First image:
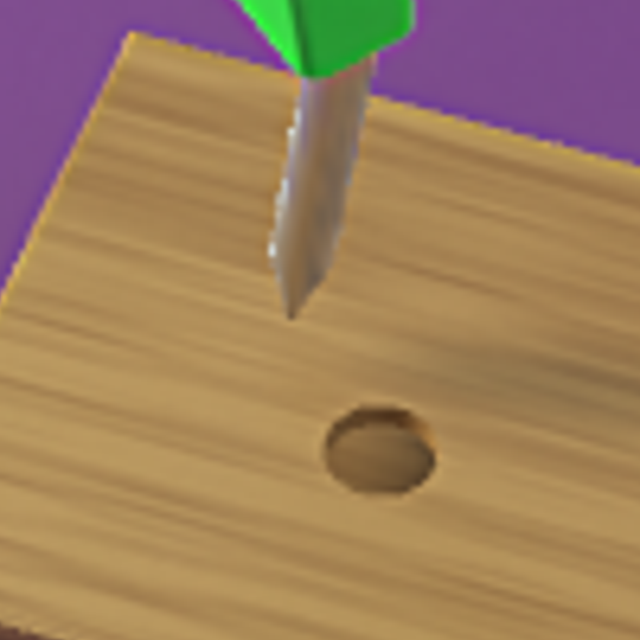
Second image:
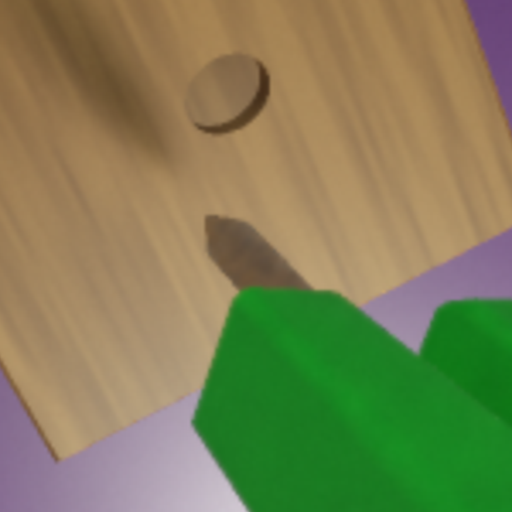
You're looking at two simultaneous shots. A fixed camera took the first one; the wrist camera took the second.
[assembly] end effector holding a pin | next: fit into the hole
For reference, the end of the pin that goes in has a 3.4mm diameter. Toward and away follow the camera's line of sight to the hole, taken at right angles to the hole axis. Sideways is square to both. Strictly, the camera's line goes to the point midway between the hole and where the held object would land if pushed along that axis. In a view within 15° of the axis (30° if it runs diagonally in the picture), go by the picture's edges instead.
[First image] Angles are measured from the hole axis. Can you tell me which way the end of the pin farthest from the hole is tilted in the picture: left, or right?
Right
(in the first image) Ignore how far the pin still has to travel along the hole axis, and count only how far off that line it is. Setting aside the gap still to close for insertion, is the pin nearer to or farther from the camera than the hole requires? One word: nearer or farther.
farther
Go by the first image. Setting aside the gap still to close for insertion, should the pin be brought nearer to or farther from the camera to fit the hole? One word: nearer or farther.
nearer
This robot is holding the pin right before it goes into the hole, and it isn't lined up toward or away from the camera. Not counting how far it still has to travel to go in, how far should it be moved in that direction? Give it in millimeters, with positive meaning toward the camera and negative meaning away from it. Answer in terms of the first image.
+7.0 mm
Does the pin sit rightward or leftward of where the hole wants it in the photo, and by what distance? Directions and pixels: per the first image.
Leftward, 4.7 mm
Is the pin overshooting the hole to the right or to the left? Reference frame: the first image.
left
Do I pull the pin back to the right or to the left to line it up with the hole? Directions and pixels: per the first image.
right
